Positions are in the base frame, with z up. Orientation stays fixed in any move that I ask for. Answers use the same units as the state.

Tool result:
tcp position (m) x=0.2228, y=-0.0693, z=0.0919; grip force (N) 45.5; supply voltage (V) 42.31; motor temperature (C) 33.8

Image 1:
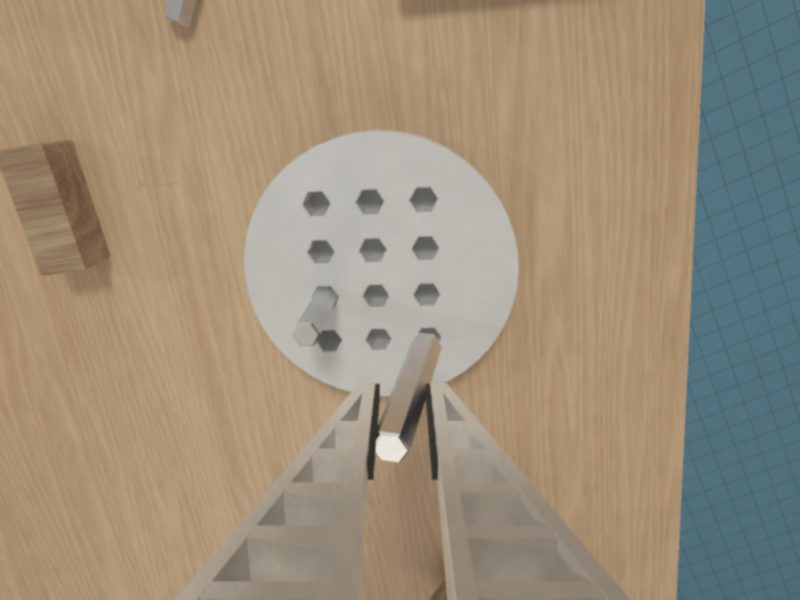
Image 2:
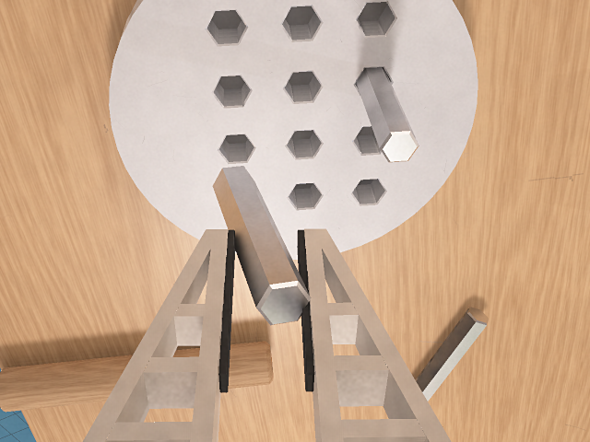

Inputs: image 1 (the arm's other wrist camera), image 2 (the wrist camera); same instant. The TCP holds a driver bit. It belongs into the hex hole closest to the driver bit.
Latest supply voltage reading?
42.31 V
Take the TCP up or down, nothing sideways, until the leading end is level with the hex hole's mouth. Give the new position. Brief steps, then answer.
Now at x=0.2228, y=-0.0693, z=0.0919
Move by x=0.0000, y=0.0000, z=-0.0450
x: 0.2228 + 0.0000 = 0.2228
y: -0.0693 + 0.0000 = -0.0693
z: 0.0919 - 0.0450 = 0.0469
Final answer: x=0.2228, y=-0.0693, z=0.0469
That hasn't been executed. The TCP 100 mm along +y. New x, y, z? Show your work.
Now at x=0.2228, y=-0.0693, z=0.0919
Move by x=0.0000, y=0.1000, z=0.0000
x: 0.2228 + 0.0000 = 0.2228
y: -0.0693 + 0.1000 = 0.0307
z: 0.0919 + 0.0000 = 0.0919
Final answer: x=0.2228, y=0.0307, z=0.0919
